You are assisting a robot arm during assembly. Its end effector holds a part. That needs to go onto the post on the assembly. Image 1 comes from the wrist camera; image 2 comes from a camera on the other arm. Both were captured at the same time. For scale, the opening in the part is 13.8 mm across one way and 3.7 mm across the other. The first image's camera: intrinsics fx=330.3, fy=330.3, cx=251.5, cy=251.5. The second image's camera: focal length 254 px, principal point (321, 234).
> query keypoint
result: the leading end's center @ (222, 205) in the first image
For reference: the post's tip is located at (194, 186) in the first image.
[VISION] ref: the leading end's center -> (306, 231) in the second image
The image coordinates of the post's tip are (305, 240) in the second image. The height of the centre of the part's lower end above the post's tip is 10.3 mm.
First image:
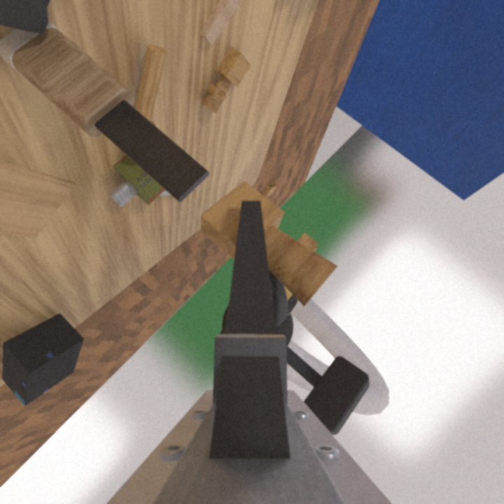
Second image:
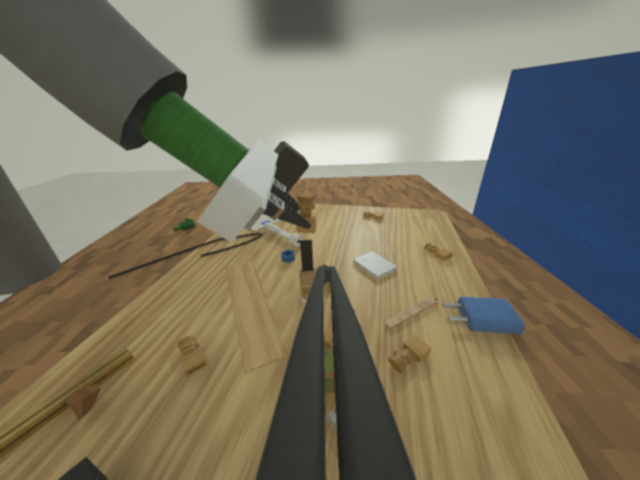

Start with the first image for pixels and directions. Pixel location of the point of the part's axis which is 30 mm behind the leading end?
(301, 270)
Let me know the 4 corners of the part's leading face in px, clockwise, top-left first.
(200, 214), (244, 179), (241, 197), (199, 231)
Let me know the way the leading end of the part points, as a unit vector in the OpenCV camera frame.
[-0.75, -0.62, 0.22]
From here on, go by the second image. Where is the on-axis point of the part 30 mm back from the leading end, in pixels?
(305, 202)
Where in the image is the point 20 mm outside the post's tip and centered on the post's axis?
(304, 222)
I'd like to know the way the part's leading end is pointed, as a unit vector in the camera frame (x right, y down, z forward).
[0.01, 0.91, 0.42]
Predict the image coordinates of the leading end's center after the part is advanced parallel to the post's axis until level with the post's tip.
(307, 240)
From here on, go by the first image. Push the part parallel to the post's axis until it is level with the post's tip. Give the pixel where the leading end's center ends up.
(197, 183)
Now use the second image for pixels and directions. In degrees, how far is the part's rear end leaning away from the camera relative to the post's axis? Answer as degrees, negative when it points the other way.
3
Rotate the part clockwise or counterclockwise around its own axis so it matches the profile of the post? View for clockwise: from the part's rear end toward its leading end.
counterclockwise
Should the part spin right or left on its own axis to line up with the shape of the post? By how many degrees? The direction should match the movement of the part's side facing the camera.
right, 16°
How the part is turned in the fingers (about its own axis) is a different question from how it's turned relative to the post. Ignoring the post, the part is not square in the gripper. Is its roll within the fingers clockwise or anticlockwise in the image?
Clockwise
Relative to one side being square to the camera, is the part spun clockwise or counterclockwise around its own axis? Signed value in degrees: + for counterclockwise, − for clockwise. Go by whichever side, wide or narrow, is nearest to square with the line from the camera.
-15
